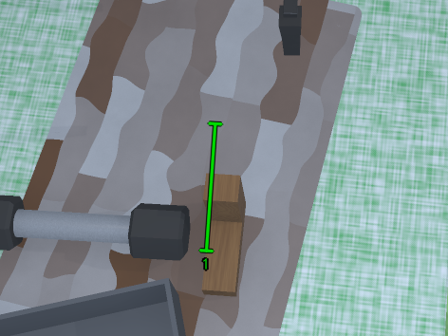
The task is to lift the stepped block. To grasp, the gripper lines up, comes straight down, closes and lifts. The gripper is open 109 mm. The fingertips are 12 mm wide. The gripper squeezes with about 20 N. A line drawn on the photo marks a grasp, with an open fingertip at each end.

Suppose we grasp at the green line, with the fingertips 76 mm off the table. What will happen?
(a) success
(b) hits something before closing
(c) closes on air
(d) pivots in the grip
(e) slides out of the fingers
c
